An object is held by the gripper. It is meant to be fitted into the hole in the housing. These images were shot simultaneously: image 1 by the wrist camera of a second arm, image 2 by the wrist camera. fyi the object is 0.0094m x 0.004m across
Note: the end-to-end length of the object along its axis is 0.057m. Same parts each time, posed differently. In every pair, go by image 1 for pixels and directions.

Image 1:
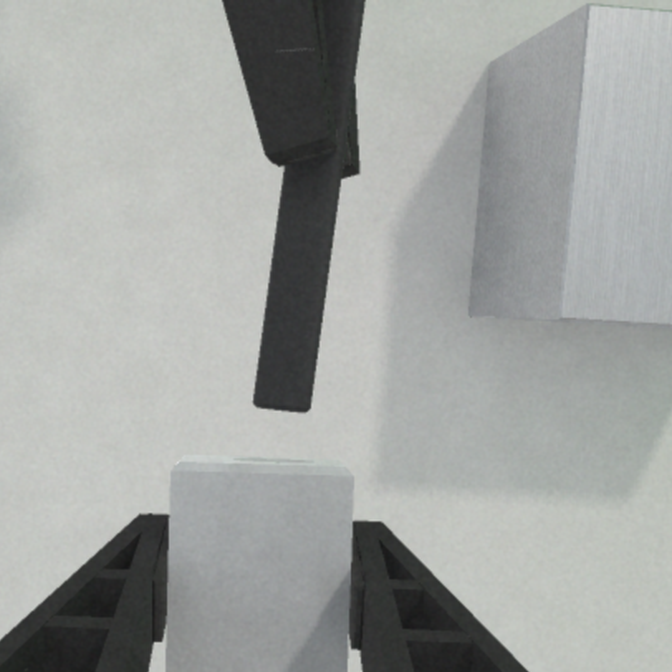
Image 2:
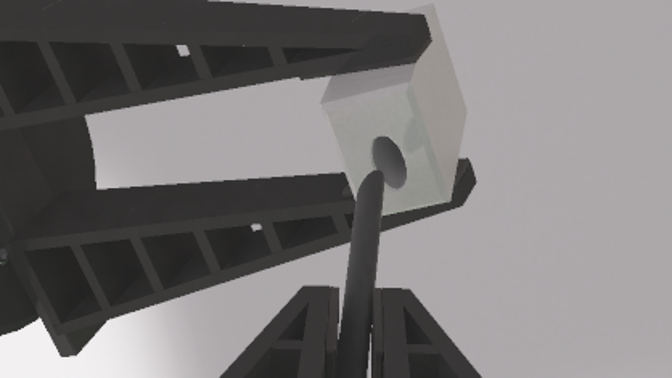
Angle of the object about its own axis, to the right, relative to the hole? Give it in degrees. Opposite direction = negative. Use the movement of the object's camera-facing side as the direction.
-38
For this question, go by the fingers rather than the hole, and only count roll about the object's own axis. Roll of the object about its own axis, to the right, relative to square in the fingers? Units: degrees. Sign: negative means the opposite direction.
-18
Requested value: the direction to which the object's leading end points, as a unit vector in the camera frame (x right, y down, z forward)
[-0.13, 0.99, 0.01]
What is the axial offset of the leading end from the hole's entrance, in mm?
7 mm

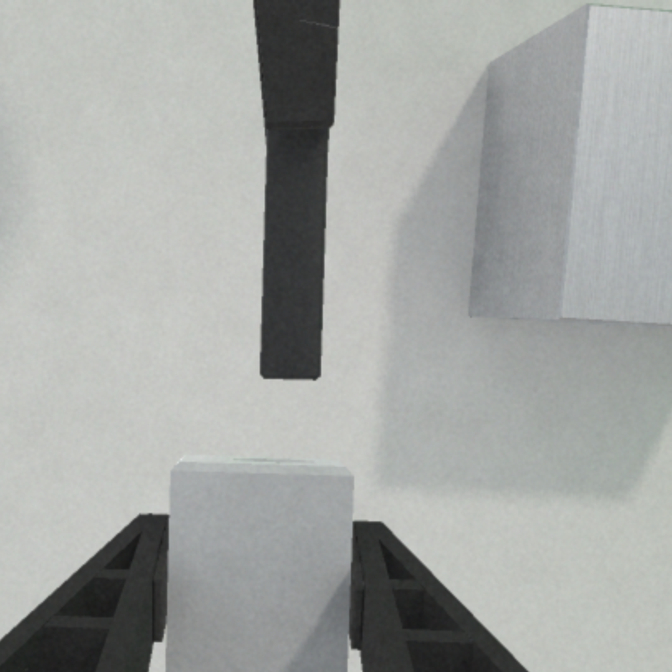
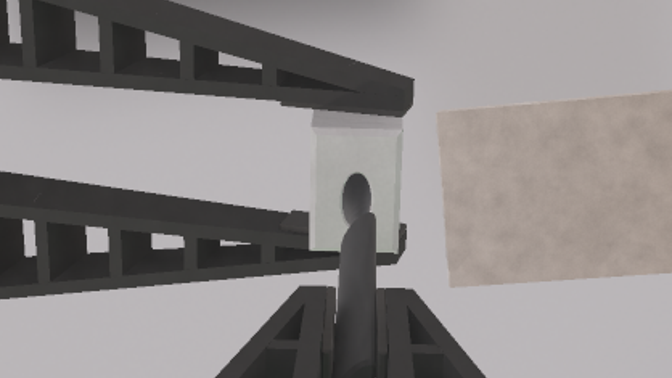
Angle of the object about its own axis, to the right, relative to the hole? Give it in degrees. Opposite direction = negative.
-32
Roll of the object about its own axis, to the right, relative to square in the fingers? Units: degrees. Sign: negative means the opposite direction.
-32
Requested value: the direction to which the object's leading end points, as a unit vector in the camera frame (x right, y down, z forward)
[-0.03, 1.00, 0.06]
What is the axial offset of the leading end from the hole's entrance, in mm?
11 mm

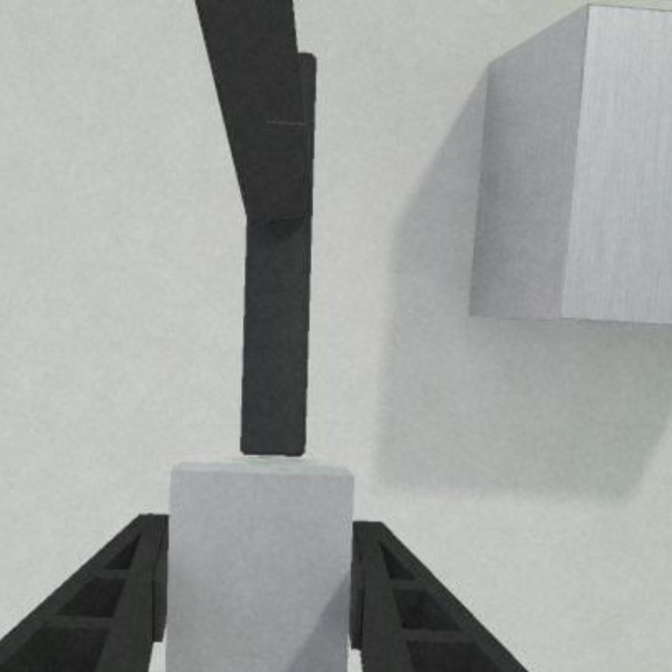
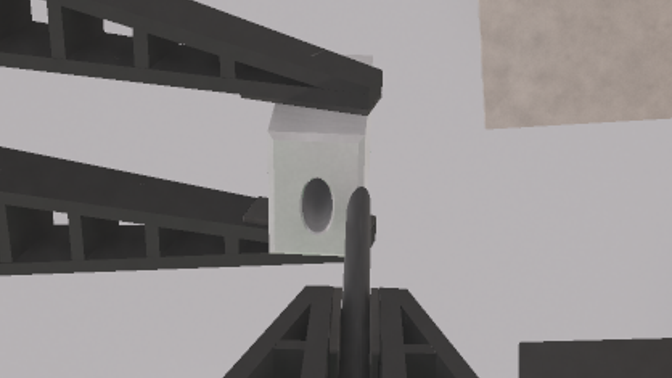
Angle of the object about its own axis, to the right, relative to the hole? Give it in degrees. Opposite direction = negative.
-7
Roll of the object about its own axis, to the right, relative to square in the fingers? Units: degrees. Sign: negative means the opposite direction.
-7
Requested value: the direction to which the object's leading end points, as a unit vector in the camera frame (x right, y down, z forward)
[-0.03, 1.00, 0.03]
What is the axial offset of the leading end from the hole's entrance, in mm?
0 mm

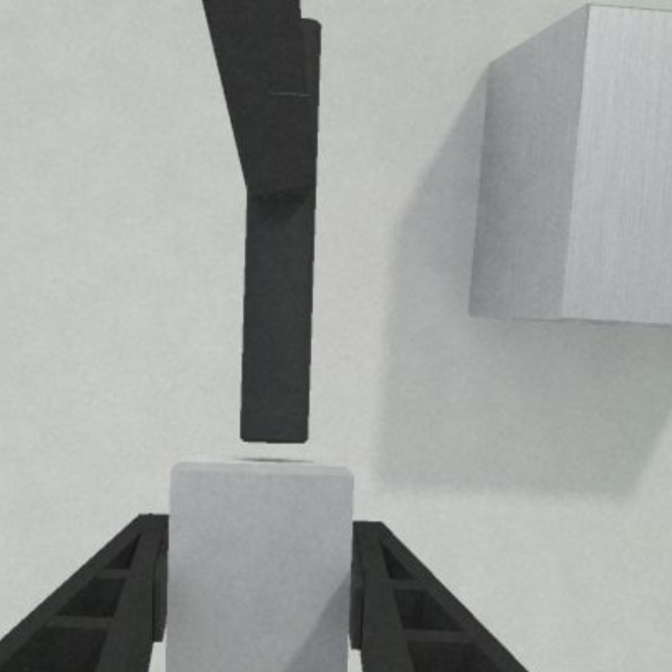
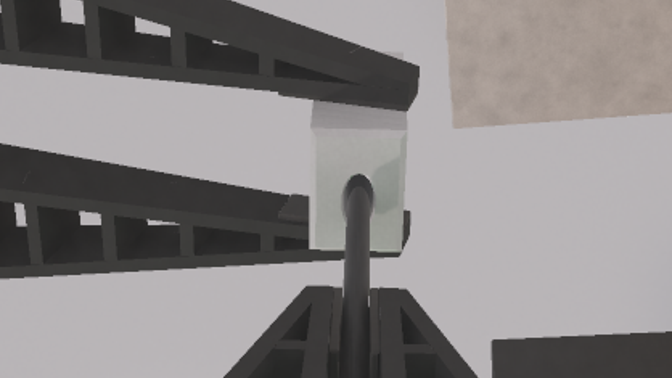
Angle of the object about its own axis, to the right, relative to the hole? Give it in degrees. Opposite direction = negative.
0
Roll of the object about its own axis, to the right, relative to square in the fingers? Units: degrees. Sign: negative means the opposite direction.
0
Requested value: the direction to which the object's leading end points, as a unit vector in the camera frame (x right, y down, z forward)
[-0.03, 1.00, 0.06]
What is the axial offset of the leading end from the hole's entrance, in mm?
2 mm

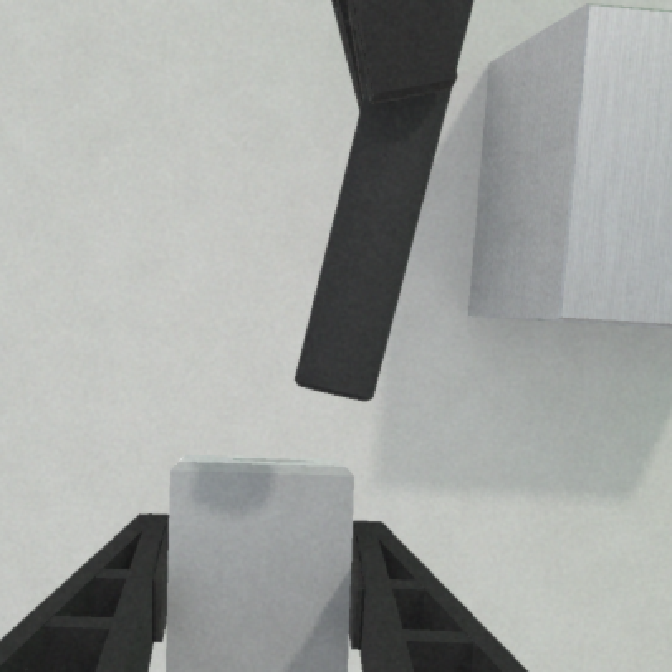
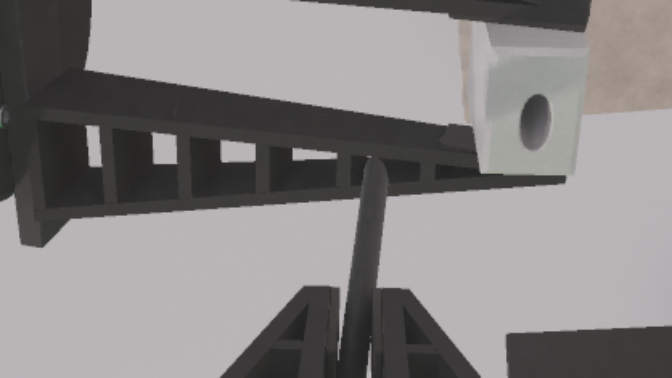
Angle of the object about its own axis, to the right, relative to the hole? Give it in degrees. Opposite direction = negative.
6
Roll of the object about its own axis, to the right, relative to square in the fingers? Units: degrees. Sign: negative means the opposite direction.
6
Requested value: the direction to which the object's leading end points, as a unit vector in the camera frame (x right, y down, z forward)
[-0.23, 0.96, 0.14]
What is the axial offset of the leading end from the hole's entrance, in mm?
10 mm
